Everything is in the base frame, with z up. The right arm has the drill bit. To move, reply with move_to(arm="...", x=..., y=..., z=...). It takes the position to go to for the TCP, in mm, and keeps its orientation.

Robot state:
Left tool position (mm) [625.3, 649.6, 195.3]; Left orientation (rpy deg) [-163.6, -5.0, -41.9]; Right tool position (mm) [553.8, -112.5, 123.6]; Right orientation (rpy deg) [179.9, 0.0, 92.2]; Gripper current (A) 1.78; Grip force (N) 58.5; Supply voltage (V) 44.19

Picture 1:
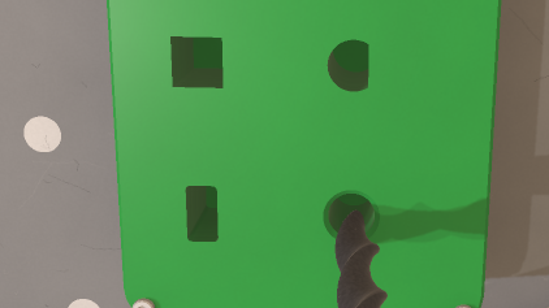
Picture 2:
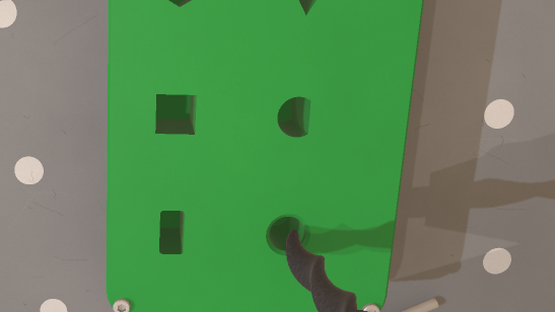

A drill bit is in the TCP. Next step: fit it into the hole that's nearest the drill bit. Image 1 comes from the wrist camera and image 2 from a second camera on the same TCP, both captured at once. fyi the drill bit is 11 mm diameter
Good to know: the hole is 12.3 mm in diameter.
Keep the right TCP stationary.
move_to(arm="right", x=553.8, y=-112.5, z=123.6)

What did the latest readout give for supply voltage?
44.19 V
